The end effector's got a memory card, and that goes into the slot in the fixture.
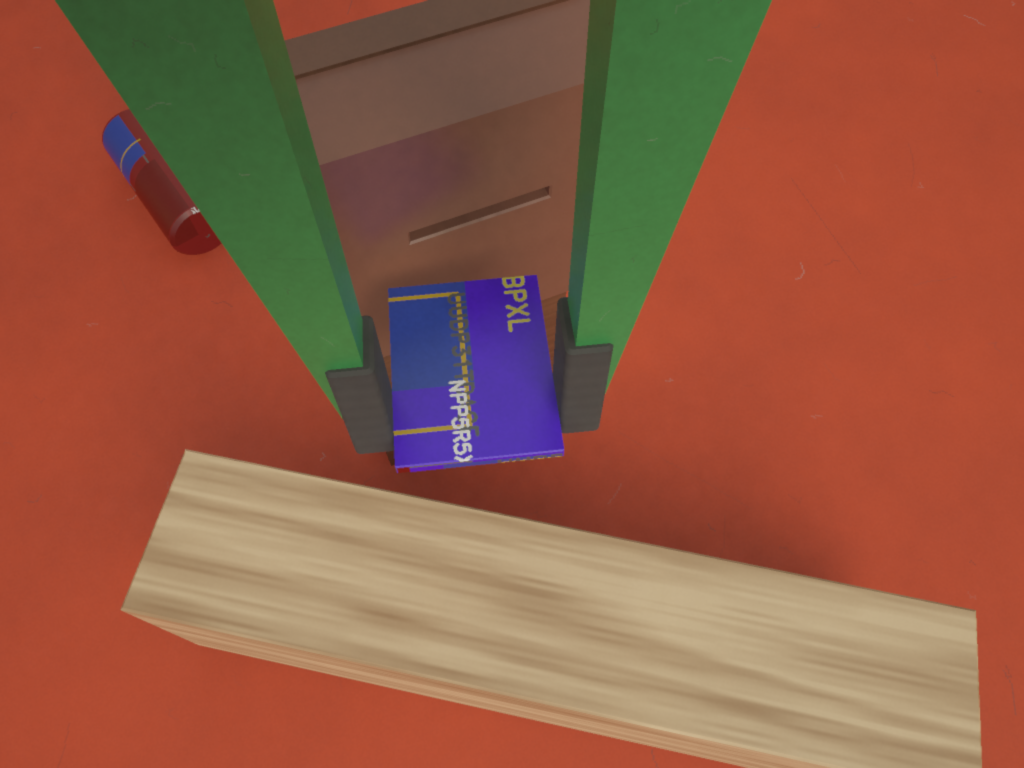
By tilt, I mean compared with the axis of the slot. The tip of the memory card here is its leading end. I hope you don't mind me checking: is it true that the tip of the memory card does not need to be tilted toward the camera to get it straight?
No
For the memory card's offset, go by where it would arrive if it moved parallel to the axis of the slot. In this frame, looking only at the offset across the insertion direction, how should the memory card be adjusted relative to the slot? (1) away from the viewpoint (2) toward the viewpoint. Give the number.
2
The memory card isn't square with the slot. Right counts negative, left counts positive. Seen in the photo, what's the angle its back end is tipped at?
15°
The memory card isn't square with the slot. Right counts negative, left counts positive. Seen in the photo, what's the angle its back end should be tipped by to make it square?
-15°
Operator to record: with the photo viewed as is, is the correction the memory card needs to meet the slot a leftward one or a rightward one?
Rightward
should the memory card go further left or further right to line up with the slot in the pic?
further right
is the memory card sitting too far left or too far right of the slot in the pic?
too far left
